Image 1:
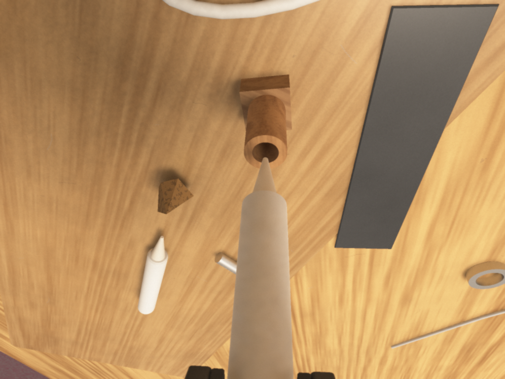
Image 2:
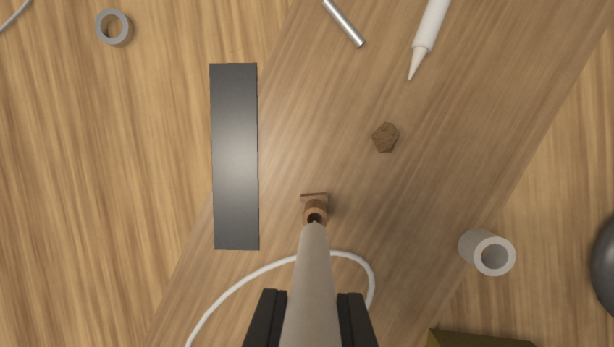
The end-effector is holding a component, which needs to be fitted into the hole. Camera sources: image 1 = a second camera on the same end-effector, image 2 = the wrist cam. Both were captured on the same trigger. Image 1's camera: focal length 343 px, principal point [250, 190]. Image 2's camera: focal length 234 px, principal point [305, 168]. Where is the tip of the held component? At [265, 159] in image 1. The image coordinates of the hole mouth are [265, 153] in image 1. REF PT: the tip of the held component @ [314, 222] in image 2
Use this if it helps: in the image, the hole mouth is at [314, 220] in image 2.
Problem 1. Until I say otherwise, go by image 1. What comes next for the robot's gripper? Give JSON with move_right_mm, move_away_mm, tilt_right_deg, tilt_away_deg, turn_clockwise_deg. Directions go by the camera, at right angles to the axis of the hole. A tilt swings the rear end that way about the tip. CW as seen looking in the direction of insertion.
{"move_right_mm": 0.0, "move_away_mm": 0.2, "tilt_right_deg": 0, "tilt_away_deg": 0, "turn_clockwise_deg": 0}

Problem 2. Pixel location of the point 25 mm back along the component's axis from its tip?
[264, 214]

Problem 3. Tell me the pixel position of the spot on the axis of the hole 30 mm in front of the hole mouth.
[263, 219]

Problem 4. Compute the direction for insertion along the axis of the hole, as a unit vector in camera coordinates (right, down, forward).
[0.05, -0.71, 0.70]

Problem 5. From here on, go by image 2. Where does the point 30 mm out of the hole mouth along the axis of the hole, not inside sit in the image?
[314, 239]

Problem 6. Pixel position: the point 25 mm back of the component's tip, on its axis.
[314, 238]

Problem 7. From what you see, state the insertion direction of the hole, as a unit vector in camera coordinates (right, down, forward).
[0.05, -0.08, 1.00]

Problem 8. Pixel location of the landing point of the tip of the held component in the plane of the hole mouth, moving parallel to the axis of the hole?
[314, 220]

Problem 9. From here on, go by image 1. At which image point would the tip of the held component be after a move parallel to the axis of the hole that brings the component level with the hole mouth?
[265, 152]
